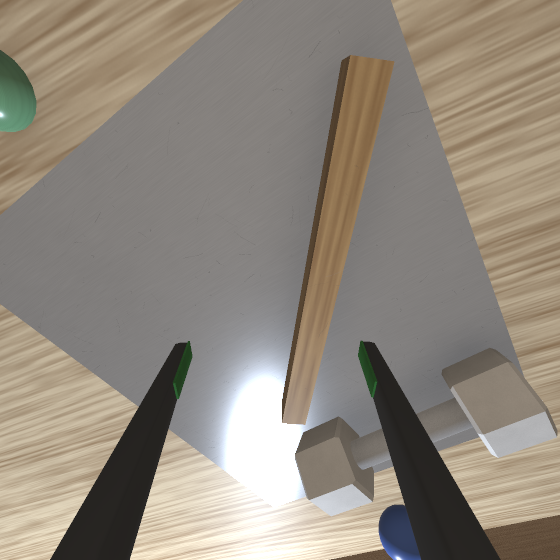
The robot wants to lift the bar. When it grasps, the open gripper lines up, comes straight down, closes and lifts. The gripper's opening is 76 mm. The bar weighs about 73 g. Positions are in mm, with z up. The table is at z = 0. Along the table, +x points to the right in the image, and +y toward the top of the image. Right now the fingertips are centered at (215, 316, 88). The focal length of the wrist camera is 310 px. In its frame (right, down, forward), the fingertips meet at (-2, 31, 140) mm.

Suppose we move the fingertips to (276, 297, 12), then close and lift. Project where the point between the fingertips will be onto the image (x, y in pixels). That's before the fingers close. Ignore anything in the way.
(362, 292)

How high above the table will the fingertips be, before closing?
12 mm

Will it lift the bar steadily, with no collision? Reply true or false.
false
